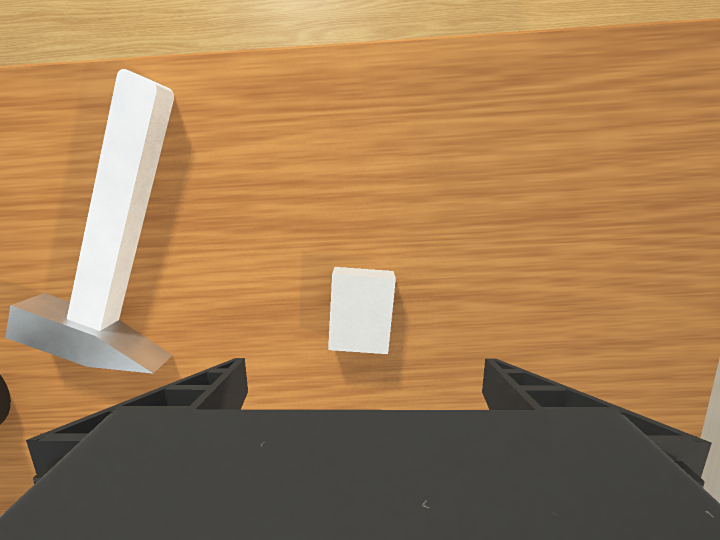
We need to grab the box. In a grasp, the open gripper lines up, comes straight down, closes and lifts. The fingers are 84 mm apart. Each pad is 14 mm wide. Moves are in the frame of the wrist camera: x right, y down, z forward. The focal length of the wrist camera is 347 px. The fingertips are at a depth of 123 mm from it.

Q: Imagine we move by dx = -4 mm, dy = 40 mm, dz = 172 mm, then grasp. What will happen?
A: The fingers miss it, and close on air.
